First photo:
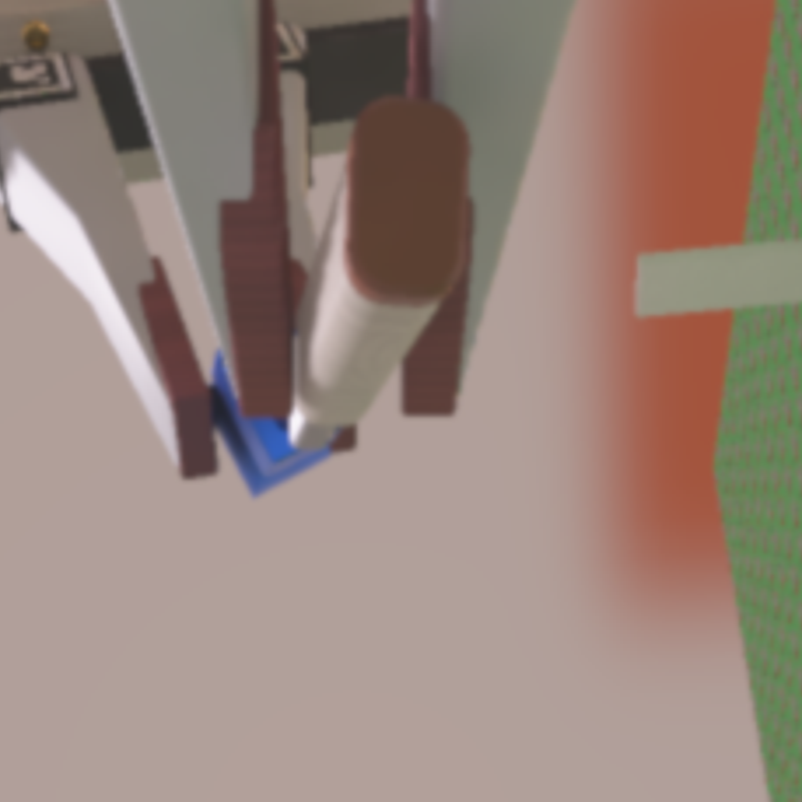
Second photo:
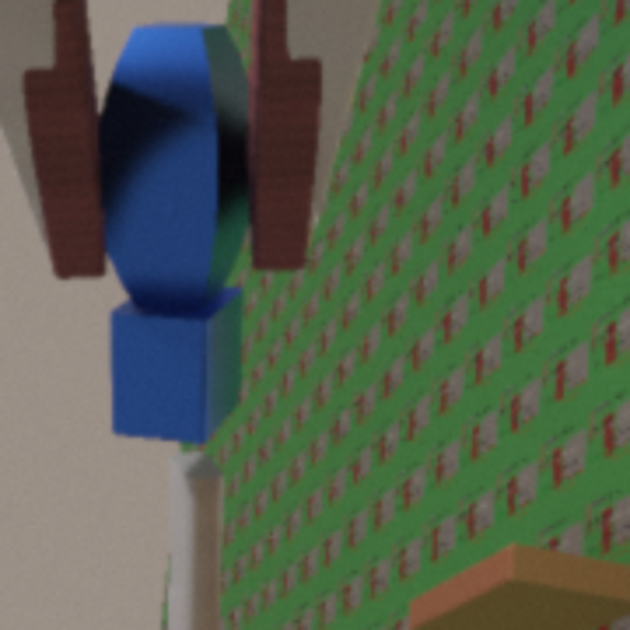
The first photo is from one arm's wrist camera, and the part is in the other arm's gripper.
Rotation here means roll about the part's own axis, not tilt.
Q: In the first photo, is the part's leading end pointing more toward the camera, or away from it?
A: Toward
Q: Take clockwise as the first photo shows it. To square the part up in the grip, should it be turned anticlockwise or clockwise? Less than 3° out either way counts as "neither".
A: Clockwise
